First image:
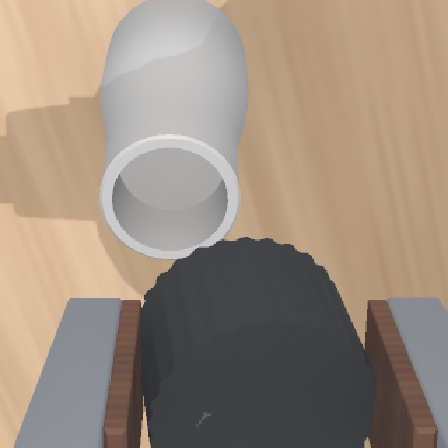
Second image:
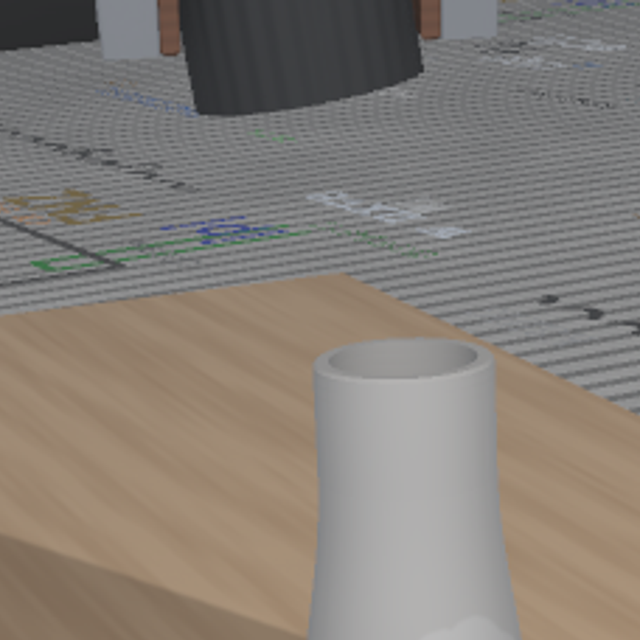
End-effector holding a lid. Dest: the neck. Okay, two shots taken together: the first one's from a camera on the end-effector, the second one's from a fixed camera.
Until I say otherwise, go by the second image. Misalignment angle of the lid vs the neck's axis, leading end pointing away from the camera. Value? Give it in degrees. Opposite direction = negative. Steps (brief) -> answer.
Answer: If it were straight, the lid would be seen about 82° from end-on
It's seen about 83° from end-on
Its tail end leans 83 - 82 = 1° farther from the camera, so its leading end points closer to the camera
Final answer: -1
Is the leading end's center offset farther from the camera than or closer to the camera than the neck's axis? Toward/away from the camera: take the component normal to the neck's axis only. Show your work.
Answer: The second image: leading end at [309, 90], neck at [403, 357]
The first image: leading end at [239, 327], neck at [170, 200]
Let g be the gap along the axis, d the offset away from the second image's camera, and s the offset to the right in the second image
s ≈ -10.4 mm
In the second image it looks 33.7 mm out along the axis: 0.97 g + 0.23 d = 33.7
In the first image it looks 17.1 mm out along the axis: 0.46 g + 0.89 d - 0.05 s = 17.1
Solving: g = 34.6 mm, d = 0.8 mm
Final answer: farther
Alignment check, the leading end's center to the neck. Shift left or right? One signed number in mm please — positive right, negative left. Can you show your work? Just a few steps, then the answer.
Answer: Leading end at [309, 90], neck at [403, 357]
Gap along the axis ≈ 34.5 mm
Pushed straight on, it lands at [322, 359]
Its miss has a component of 80.6 px left
Scale that way ≈ 7.72 px/mm
Offset = 80.6 / 7.72 = 10.4 mm
Final answer: 10.4
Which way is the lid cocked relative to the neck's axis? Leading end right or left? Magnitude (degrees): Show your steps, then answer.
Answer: Leading end at [309, 90]
10 mm back along its center line: [295, 10]
If it were straight, that would be at [305, 9]
The difference has a component of 10.7 px left
At about 8.05 px/mm, that's 10.7 / 8.05 = 1.3 mm
Its tail end leans asin(1.3 / 10) = 7° that way, so its leading end points right
Final answer: 7° right
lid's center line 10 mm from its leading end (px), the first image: [251, 371]
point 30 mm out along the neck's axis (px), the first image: [165, 297]
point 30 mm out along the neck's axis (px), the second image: [394, 124]
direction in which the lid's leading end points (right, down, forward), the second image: [0.18, 0.93, 0.32]
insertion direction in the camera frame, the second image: [0.05, 0.94, 0.34]
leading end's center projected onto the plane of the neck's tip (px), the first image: [231, 211]
